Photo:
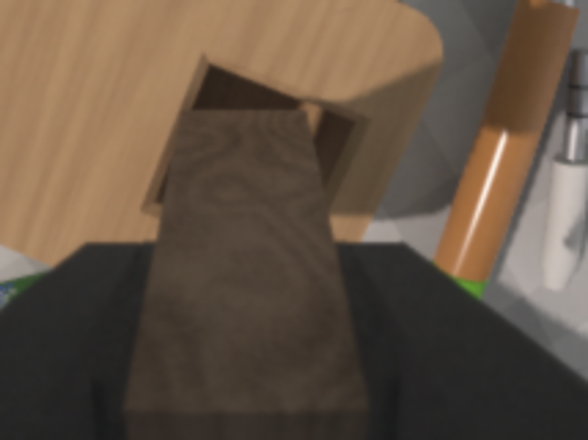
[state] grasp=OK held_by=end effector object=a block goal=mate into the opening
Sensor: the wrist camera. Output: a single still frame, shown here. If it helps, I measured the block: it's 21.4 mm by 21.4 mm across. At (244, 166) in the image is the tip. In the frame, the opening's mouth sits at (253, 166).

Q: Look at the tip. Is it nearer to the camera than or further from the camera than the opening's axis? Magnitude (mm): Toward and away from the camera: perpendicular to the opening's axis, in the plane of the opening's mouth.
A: Nearer, 1 mm
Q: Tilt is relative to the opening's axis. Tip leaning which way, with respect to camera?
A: Toward the camera.
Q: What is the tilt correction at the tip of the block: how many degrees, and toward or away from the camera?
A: 6° away from the camera
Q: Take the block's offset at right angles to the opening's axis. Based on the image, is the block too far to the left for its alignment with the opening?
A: Yes
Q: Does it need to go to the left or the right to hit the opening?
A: right
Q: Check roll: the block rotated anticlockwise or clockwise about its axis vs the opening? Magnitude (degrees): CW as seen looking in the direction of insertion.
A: Anticlockwise, 22°
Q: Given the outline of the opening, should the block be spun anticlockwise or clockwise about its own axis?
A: Clockwise
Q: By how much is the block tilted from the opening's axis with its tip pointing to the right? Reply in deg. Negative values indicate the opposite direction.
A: 0
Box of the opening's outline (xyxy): [152, 65, 357, 259]
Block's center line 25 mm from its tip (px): (244, 237)
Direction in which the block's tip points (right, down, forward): [-0.01, -0.33, 0.94]
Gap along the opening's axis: 4 mm
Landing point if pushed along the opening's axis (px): (244, 160)
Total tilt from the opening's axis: 6°
